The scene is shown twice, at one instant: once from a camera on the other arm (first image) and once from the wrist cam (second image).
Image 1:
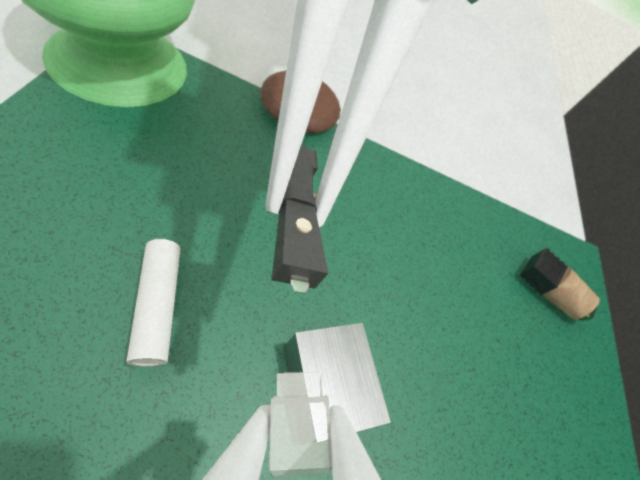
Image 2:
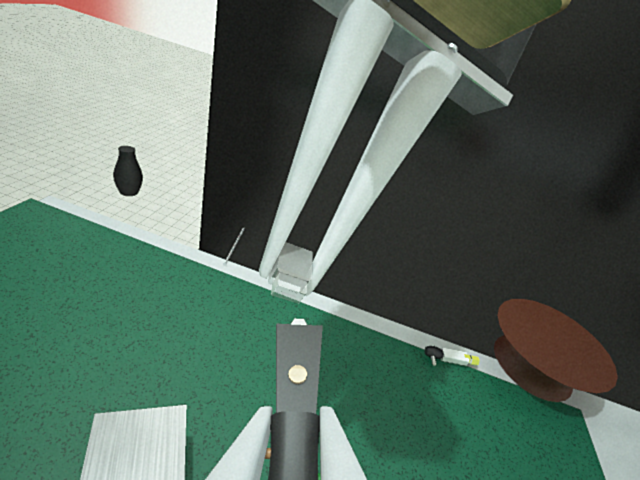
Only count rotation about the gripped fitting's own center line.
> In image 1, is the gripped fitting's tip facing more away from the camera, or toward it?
toward
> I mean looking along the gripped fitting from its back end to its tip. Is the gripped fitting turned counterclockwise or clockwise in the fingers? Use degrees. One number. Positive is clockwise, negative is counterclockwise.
5
